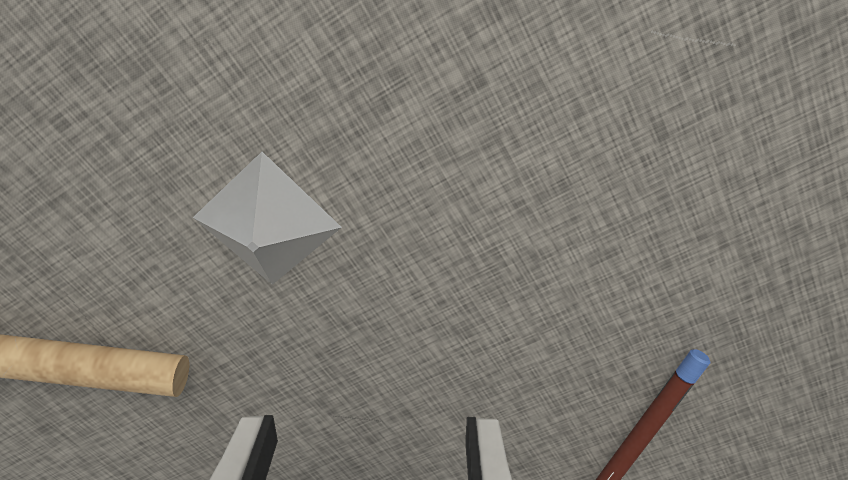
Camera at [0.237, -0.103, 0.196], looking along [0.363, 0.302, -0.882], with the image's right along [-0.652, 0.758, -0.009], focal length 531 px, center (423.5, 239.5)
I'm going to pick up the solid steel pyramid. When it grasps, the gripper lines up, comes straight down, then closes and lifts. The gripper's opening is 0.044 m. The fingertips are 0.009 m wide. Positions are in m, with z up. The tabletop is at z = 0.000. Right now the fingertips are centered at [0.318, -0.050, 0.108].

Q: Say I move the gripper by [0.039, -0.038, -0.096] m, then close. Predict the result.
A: It slips out of the fingers as they lift.

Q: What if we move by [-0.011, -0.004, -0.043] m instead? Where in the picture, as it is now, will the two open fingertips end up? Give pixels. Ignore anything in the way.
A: [323, 285] and [473, 287]

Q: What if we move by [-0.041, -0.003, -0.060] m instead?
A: [392, 194] and [538, 195]

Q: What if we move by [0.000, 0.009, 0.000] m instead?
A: [308, 445] and [493, 446]
